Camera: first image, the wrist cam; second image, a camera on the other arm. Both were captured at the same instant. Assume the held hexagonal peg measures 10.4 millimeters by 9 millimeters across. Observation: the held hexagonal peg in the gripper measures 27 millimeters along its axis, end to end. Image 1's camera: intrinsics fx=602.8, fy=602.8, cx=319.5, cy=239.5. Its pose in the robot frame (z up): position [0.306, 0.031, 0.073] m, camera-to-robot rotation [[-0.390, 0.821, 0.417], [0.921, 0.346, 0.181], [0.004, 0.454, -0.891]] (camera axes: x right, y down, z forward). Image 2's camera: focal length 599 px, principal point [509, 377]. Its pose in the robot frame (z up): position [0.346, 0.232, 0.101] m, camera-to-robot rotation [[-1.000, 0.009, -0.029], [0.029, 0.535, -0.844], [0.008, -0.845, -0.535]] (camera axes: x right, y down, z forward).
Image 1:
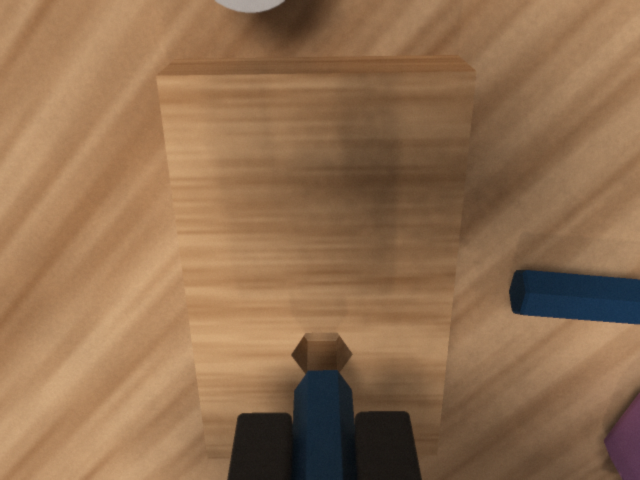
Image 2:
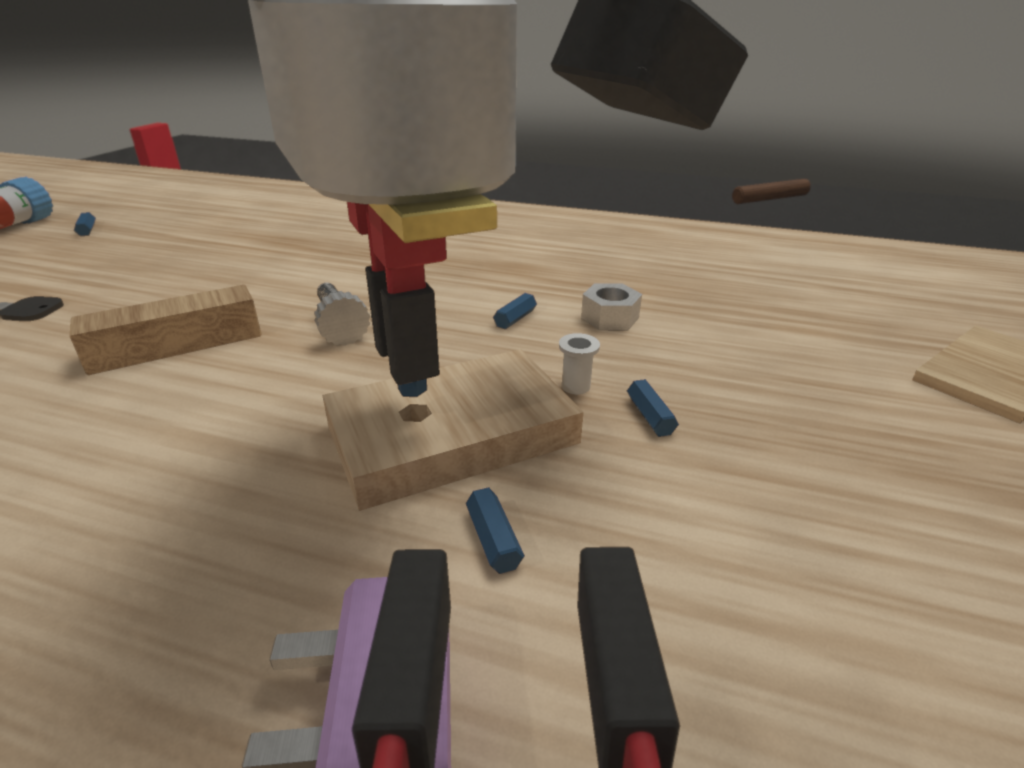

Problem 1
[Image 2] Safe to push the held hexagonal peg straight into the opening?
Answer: Yes. It's lined up and straight, so push it straight in.
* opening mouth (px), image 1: [321, 354]
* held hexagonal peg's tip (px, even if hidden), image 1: [323, 387]
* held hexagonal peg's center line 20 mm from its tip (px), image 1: [324, 476]
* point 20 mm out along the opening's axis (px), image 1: [322, 430]
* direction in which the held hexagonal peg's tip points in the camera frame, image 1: [0.00, -0.45, 0.89]
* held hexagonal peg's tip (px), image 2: [412, 390]
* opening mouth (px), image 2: [415, 412]
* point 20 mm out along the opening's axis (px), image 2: [410, 363]
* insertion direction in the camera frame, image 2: [-0.01, 0.84, 0.54]
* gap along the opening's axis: 0.0094 m
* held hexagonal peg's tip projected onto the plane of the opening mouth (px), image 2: [414, 413]
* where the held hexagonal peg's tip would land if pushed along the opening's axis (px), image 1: [322, 355]
